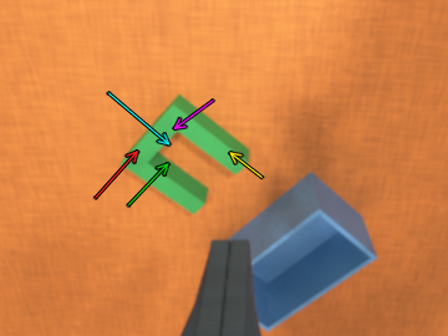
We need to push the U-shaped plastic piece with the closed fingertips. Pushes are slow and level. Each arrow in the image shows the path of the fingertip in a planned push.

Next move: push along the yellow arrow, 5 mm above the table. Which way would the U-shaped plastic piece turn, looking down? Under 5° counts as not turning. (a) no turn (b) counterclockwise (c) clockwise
b
